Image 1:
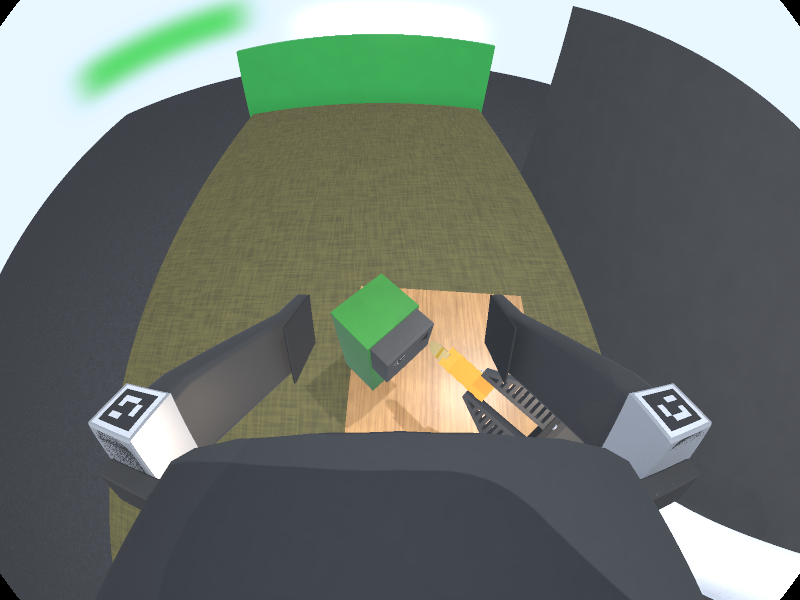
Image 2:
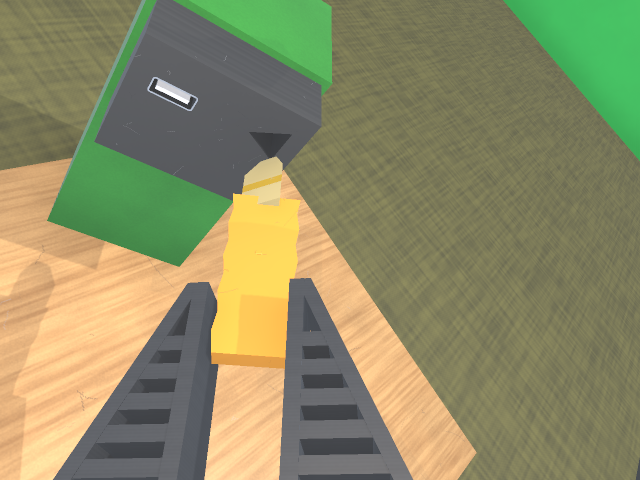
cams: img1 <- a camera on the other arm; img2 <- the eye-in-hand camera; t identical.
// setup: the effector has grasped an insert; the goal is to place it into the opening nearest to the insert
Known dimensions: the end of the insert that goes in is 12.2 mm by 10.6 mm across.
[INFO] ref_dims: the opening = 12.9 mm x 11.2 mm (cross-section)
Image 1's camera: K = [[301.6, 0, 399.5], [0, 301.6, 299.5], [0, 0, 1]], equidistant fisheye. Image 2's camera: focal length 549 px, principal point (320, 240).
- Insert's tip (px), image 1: (431, 341)
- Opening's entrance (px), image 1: (424, 337)
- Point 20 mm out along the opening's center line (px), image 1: (442, 352)
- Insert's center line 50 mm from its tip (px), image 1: (474, 381)
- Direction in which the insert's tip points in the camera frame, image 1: [-0.69, -0.61, 0.39]
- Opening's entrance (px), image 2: (270, 142)
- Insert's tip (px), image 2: (270, 162)
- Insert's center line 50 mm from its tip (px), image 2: (256, 301)
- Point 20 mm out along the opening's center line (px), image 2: (266, 191)
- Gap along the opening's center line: 6.1 mm
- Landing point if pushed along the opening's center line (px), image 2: (271, 148)
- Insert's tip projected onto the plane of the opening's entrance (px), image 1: (425, 337)
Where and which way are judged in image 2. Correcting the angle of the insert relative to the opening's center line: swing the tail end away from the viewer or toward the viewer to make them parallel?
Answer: Away
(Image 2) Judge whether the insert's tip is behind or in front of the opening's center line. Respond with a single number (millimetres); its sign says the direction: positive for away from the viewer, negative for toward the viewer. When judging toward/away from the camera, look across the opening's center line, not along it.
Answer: 2.3
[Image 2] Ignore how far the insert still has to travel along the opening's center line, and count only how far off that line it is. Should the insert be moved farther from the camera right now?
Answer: No
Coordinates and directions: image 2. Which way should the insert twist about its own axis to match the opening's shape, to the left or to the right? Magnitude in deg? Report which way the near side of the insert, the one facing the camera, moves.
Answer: Right, 27°
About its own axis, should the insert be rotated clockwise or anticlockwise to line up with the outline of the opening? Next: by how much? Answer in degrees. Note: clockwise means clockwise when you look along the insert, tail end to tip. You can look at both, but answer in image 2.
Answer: Clockwise, 27°
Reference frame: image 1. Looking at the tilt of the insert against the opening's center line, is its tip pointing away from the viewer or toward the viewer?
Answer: Away
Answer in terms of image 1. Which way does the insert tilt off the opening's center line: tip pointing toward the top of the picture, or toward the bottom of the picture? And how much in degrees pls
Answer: Up, 1°
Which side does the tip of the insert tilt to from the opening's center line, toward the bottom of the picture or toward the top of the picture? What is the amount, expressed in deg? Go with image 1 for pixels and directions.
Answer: Up, 1°
